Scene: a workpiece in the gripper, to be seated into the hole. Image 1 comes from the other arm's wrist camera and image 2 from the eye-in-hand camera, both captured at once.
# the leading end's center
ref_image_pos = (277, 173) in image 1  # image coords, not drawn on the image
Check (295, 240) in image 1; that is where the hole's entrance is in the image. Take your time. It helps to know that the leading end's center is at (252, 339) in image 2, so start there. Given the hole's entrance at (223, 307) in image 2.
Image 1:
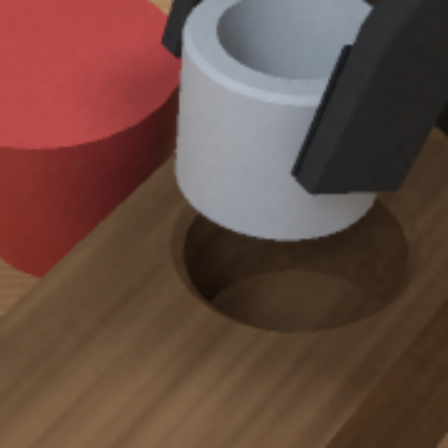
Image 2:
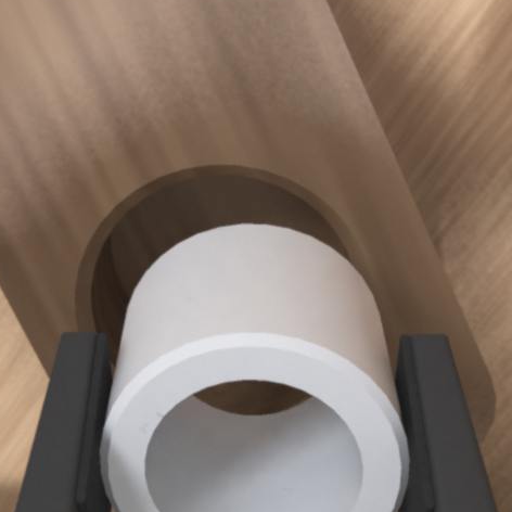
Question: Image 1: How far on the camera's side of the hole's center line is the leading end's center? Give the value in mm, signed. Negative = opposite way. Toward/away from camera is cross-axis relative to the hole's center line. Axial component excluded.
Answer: -2.7
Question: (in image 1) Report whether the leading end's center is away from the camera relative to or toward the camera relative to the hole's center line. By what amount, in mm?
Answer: away, 2.7 mm
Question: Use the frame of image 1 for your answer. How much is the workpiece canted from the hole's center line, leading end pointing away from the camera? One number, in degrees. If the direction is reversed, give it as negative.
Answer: -3.3
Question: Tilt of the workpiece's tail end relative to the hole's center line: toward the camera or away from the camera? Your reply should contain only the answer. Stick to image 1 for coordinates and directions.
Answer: away
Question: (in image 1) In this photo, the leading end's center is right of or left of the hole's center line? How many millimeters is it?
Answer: left, 3.1 mm
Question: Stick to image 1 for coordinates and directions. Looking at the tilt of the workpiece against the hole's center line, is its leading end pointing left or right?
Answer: left
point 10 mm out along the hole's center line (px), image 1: (296, 195)
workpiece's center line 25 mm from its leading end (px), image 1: (292, 38)
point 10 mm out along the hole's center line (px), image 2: (221, 340)
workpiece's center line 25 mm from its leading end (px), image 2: (253, 468)
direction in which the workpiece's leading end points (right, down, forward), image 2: [0.07, -0.36, 0.93]
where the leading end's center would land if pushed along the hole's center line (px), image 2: (251, 300)
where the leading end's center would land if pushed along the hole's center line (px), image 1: (277, 229)
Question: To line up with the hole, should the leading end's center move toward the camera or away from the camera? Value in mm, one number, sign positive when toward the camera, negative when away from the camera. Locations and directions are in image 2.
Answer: -1.2
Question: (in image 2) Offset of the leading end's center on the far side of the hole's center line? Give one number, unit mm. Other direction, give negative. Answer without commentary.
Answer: -1.2
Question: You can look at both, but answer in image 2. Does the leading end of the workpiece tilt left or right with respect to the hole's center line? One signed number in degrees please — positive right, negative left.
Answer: -0.1
